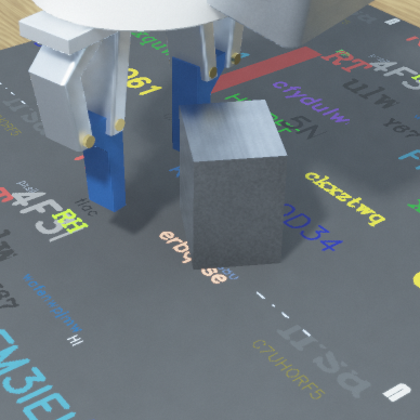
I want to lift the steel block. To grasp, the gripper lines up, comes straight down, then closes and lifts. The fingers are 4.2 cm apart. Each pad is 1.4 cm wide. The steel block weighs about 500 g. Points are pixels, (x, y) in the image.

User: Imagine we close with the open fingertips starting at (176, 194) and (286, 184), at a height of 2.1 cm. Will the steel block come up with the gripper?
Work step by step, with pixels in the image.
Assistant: Way in: clear.
The fingers overlap it by 2.6 cm from their tips.
Width at the pads: 3.3 cm
Once gripped, the pads press on it head-on.
Weight: about 500 g
Center of mass: (229, 183), 0.1 cm horizontally from the middle of where it's gripped
The pads can hold that.
Answer: Yes.
